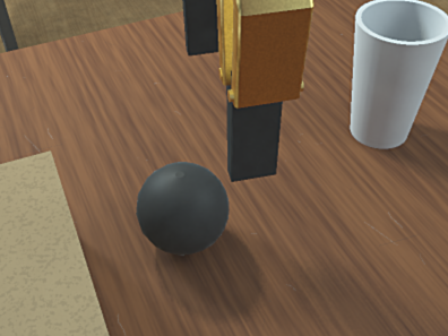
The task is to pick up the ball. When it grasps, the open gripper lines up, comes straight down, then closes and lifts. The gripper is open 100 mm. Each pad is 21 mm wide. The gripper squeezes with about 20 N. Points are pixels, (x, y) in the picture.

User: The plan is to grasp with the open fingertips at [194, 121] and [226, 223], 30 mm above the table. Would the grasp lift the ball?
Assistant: No.
